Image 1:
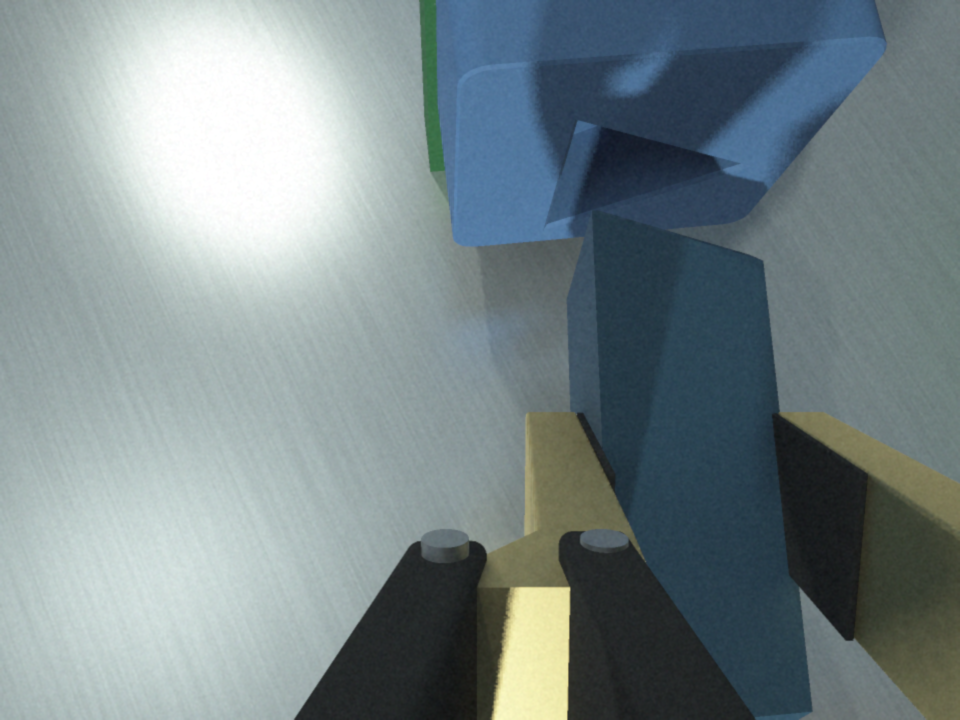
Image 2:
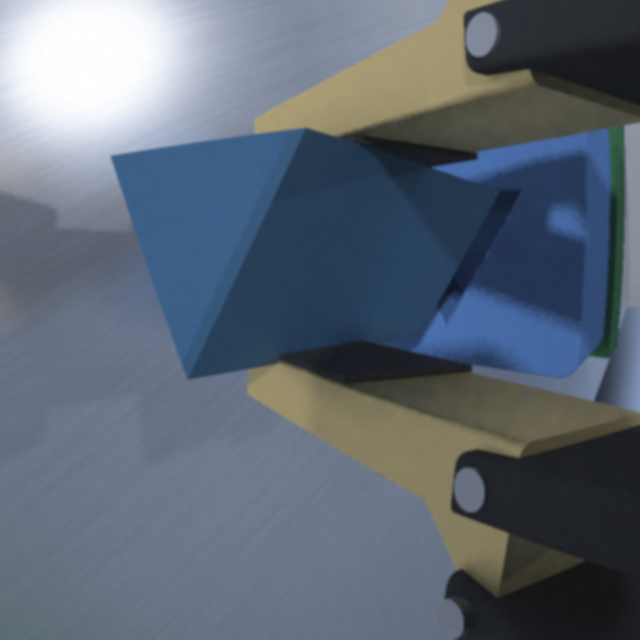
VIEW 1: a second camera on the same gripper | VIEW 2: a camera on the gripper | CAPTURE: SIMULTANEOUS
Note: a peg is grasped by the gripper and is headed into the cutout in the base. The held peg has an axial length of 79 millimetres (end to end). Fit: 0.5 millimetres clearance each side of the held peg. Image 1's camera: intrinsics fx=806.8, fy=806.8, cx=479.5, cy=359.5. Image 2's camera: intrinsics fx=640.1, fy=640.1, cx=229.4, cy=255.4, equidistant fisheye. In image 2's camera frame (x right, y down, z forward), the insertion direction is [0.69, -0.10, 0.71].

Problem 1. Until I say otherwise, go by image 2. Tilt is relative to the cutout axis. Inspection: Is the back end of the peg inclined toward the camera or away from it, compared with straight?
The back end is inclined 3° toward the camera.

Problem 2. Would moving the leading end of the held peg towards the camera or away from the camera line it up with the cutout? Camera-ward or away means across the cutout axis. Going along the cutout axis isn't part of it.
away

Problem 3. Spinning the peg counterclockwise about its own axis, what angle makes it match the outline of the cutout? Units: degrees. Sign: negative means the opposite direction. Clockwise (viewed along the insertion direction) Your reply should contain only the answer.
-2

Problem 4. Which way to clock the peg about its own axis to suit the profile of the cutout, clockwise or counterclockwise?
clockwise

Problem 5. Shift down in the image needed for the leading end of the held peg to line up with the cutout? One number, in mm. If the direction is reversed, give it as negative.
-0.4

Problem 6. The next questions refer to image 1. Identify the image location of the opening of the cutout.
[622, 177]

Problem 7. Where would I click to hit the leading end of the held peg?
[639, 254]

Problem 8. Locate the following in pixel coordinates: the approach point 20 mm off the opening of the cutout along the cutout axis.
[639, 275]

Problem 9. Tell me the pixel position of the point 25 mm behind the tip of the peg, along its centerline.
[647, 386]

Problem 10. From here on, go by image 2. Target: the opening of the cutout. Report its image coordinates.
[446, 235]

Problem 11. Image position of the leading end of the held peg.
[423, 241]

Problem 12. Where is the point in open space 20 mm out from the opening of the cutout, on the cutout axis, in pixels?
[411, 241]

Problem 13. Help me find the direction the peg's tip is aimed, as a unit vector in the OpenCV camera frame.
[0.67, 0.02, 0.74]

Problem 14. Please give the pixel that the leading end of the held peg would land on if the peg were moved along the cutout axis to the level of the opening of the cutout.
[451, 236]

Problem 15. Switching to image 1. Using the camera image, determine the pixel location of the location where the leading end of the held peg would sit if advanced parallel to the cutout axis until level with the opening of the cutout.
[624, 173]

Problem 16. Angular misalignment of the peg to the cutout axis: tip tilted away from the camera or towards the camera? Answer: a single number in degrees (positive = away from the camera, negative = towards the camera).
4

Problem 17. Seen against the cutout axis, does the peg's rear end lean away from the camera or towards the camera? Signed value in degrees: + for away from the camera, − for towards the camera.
-4
